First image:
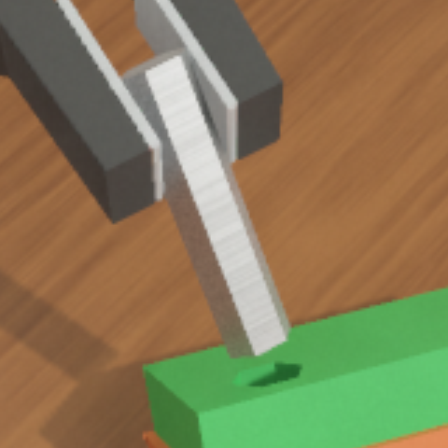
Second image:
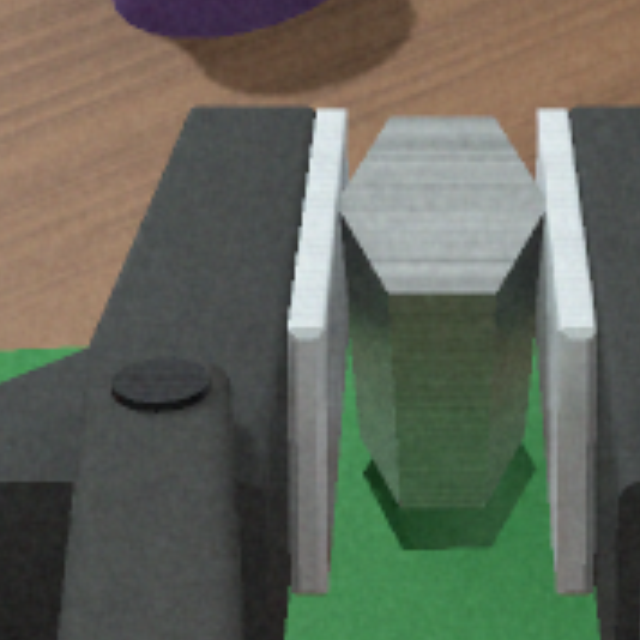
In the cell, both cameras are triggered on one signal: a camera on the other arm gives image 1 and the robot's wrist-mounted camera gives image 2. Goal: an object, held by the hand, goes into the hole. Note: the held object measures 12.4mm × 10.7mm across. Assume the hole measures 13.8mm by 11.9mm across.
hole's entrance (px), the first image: (267, 374)
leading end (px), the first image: (260, 342)
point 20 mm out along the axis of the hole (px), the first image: (252, 264)
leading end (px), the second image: (442, 436)
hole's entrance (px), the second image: (449, 471)
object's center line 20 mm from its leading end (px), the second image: (442, 356)
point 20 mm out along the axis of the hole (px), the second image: (387, 395)
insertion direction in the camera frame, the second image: [0.22, 0.48, 0.85]
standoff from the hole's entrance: 6 mm
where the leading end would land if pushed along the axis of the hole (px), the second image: (460, 459)
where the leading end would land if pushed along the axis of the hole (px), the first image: (265, 376)
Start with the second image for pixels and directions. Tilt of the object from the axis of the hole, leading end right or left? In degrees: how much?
left, 12.7°
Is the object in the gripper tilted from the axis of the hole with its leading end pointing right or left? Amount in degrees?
left, 12.7°
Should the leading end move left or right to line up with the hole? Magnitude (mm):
left, 1 mm
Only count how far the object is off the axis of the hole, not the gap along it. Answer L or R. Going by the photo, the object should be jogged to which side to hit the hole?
L
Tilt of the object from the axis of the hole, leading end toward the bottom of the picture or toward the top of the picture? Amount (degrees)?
up, 0.9°
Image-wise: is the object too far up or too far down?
Too far up
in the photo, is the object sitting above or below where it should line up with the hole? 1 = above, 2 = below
1
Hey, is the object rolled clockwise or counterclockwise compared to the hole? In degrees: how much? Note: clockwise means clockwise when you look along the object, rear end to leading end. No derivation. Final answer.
counterclockwise, 1.6°
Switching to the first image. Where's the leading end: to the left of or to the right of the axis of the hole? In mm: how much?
left, 1 mm
